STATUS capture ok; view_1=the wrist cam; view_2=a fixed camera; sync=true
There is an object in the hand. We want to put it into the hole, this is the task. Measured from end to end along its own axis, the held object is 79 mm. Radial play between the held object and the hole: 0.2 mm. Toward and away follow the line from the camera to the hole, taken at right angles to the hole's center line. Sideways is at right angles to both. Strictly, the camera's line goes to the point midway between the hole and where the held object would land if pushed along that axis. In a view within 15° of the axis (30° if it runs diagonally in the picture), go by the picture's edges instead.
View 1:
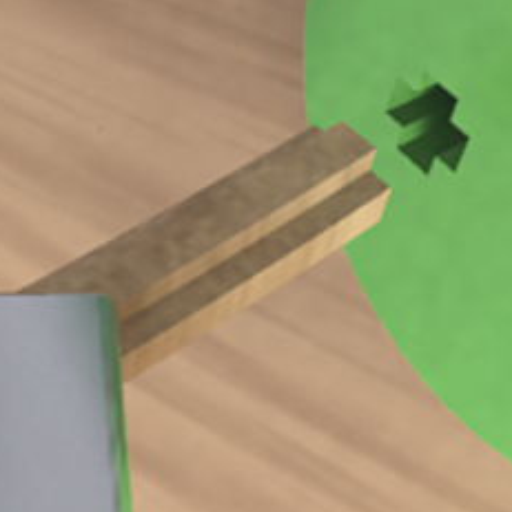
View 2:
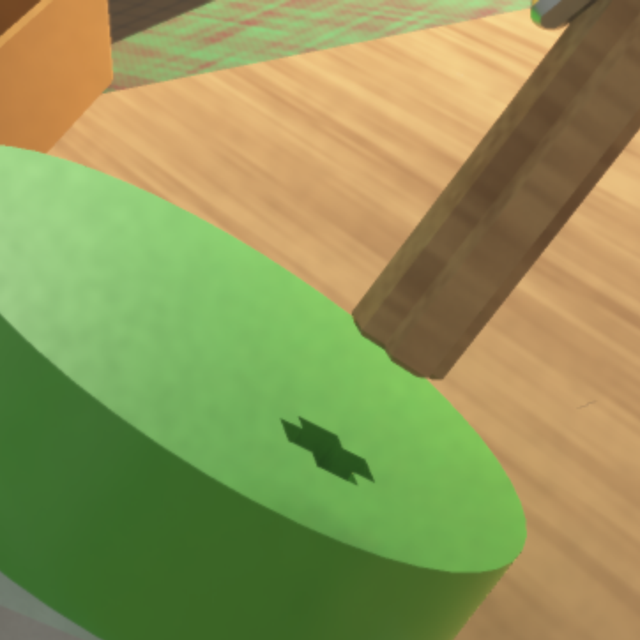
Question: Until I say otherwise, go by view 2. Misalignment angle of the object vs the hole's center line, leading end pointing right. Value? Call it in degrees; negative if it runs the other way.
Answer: -3
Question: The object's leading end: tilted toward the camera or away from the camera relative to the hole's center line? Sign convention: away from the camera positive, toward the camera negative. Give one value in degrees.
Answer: -5
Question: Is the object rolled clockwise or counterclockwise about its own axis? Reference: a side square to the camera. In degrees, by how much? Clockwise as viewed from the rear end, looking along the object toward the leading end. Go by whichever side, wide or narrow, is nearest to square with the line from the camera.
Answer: counterclockwise, 26°
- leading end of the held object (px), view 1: (351, 169)
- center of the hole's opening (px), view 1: (426, 124)
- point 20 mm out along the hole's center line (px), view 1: (301, 184)
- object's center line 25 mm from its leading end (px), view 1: (174, 277)
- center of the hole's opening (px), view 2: (327, 450)
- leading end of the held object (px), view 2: (392, 351)
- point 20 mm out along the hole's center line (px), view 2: (429, 305)
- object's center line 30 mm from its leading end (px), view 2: (567, 124)
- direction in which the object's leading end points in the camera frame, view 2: [-0.57, 0.76, 0.32]
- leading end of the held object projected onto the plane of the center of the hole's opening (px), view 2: (326, 446)
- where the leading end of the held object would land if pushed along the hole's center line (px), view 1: (432, 129)
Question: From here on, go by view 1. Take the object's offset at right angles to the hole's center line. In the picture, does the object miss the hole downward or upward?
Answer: It misses downward in the picture.
